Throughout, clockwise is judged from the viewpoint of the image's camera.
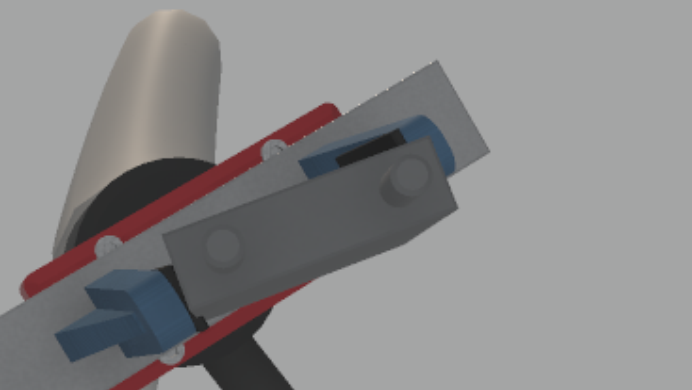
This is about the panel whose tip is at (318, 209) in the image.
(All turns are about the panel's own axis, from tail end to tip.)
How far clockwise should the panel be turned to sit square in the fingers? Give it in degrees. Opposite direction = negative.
-11
